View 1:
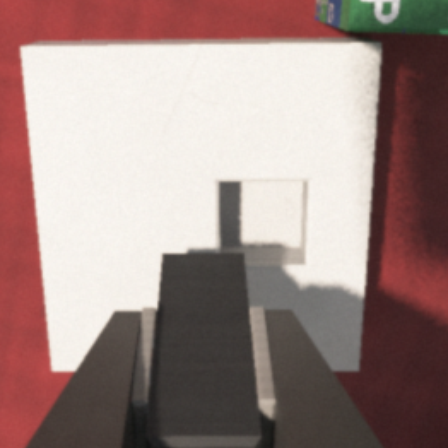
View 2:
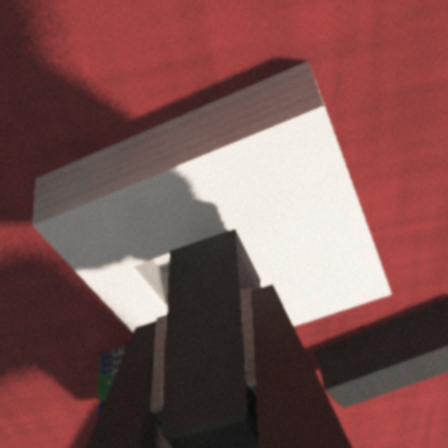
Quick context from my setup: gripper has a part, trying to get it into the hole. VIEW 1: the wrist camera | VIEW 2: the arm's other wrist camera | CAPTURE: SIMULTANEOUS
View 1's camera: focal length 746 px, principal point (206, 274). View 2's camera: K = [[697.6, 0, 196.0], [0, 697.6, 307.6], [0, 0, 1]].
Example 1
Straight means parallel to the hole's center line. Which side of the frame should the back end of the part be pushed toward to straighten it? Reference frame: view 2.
Right
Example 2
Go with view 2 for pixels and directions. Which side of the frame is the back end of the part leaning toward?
Left
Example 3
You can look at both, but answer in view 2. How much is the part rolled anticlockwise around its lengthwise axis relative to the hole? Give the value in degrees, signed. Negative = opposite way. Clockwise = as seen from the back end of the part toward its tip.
-0.7
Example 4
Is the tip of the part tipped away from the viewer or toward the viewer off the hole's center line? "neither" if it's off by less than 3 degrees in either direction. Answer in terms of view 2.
away
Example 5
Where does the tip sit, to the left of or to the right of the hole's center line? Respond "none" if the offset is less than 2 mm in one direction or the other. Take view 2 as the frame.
right
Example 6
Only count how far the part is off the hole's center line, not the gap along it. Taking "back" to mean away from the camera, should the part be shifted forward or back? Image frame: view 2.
back
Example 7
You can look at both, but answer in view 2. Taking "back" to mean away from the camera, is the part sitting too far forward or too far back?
too far forward
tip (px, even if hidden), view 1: (203, 284)
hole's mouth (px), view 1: (263, 225)
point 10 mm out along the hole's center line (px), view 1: (266, 243)
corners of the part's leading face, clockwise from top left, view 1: (167, 254), (238, 254), (237, 313), (169, 313)
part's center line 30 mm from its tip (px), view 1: (203, 401)
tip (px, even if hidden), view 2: (215, 262)
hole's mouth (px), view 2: (182, 277)
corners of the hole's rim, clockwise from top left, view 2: (133, 269), (200, 243), (228, 285), (165, 307)
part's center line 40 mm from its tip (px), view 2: (220, 427)
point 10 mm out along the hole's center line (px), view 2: (186, 314)
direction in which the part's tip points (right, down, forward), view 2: [0.00, -0.69, 0.72]
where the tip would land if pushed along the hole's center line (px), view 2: (211, 237)
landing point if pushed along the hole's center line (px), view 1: (204, 270)
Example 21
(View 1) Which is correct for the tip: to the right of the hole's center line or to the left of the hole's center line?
left
